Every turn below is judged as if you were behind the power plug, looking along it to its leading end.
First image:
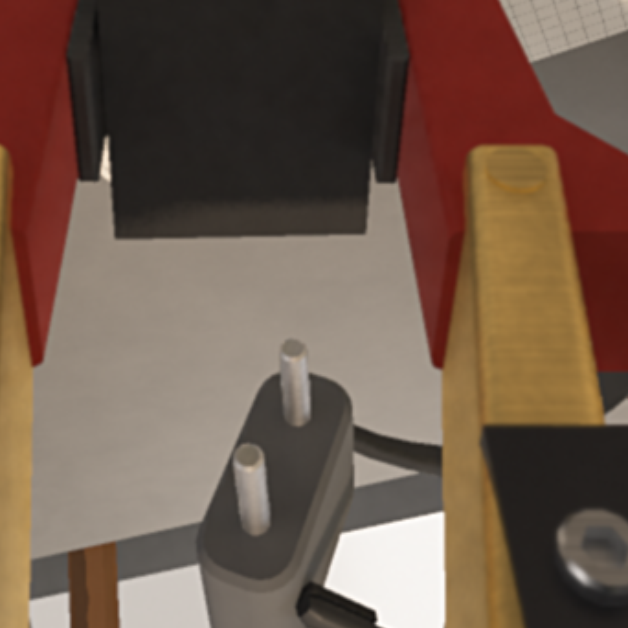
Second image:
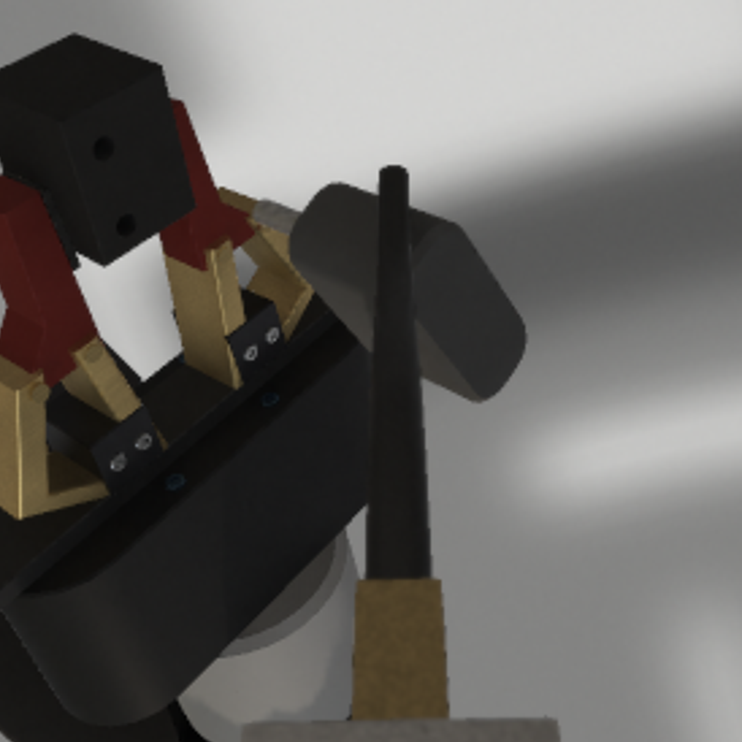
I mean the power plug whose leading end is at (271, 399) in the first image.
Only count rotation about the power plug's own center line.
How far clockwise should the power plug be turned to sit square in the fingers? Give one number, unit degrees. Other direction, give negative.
29
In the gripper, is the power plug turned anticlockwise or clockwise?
anticlockwise
